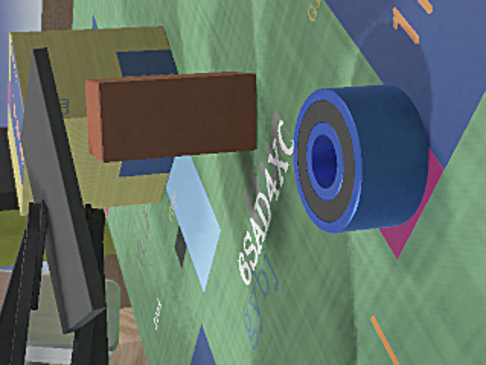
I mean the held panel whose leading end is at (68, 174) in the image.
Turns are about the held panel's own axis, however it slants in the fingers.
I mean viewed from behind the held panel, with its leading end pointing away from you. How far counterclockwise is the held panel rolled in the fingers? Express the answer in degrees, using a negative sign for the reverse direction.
-17
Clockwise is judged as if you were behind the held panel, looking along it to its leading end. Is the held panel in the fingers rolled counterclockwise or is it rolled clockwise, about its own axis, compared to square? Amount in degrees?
17° clockwise
